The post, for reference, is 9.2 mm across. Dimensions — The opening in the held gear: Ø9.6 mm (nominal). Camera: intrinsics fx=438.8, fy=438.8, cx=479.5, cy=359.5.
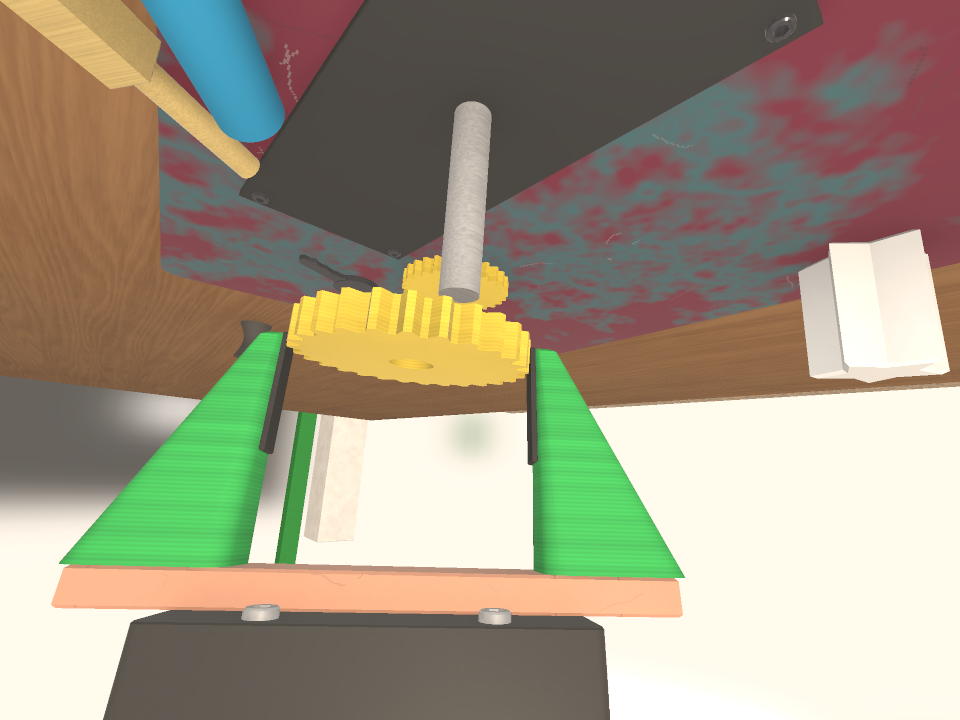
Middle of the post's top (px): [459, 295]
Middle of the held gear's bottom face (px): [415, 332]
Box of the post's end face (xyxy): [438, 287, 479, 303]
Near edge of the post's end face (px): [460, 287]
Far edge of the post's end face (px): [457, 302]
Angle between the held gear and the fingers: 9 deg
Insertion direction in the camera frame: [0.06, -0.97, 0.23]
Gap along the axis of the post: 8.9 mm
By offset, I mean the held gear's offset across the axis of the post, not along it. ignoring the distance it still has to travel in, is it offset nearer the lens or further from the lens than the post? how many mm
further from the lens, 2.2 mm
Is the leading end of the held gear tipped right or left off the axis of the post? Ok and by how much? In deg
Right, 1 deg
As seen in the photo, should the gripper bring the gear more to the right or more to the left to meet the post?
It should bring it more to the right.
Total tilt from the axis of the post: 1 deg
